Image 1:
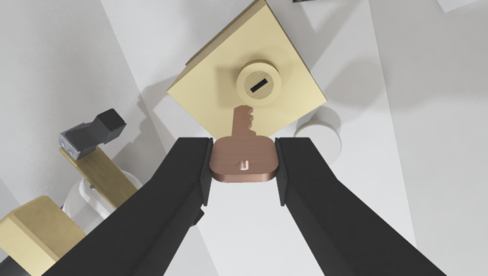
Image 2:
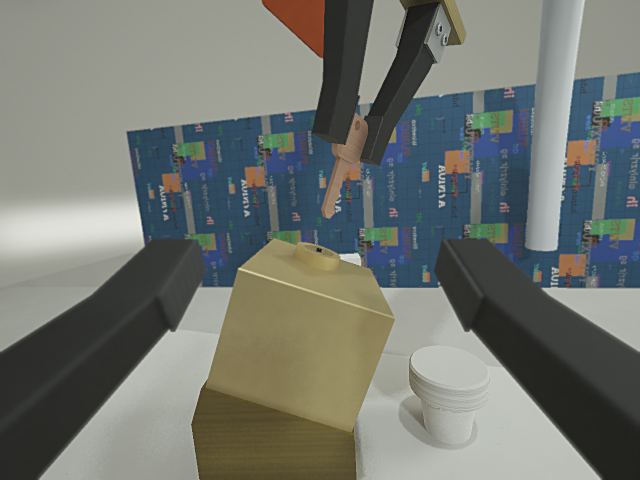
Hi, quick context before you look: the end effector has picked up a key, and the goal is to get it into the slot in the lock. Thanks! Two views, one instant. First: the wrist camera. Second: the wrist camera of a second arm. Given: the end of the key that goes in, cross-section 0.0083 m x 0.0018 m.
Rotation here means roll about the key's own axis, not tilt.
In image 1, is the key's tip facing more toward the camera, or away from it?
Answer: Away
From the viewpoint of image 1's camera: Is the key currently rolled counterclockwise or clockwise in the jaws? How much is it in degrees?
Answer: 2° counterclockwise
